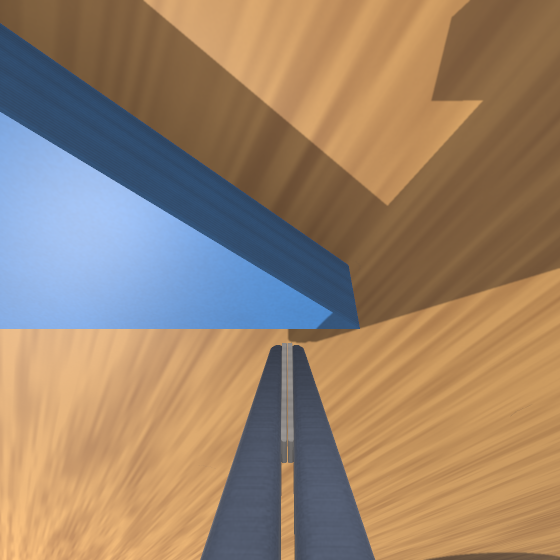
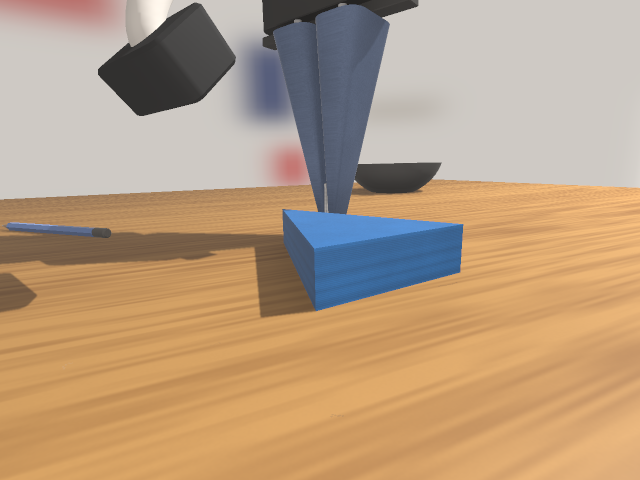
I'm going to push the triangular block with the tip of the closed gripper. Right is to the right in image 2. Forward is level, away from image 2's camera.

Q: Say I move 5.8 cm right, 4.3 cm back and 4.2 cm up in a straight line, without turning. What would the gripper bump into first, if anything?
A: Nothing
